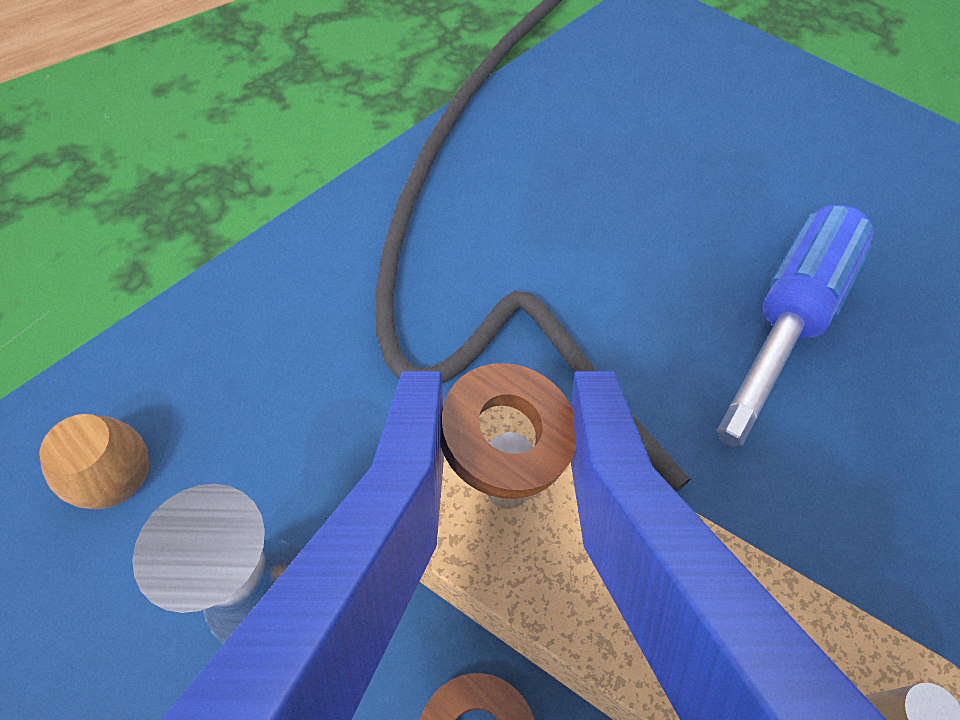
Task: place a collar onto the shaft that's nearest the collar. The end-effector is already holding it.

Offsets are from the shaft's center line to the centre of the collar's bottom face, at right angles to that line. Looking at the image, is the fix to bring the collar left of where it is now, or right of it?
The fix is to bring it right.
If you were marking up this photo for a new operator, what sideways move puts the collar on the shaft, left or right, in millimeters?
Right, 1 mm
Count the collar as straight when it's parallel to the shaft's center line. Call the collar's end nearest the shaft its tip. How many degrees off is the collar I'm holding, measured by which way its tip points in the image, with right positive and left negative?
-12°
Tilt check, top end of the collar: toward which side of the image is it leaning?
Right
